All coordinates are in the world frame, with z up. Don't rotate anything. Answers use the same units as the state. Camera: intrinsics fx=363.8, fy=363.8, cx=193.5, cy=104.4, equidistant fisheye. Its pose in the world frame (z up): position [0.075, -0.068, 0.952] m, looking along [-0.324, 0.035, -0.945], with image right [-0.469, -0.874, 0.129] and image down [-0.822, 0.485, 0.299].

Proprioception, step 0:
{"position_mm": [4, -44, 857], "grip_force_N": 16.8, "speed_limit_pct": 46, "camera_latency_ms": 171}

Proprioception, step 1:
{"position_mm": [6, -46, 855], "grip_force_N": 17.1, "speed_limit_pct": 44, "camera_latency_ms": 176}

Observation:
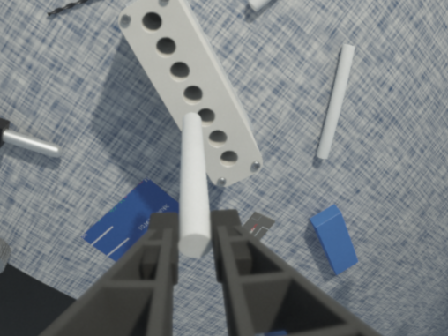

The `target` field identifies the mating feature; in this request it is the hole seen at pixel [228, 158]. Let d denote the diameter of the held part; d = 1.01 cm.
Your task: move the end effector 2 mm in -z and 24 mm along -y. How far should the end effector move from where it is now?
[0, -24, -2]

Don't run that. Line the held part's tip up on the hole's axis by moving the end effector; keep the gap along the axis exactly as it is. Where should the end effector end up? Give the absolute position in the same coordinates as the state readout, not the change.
[-33, -51, 856]

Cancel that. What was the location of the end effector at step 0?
[4, -44, 857]
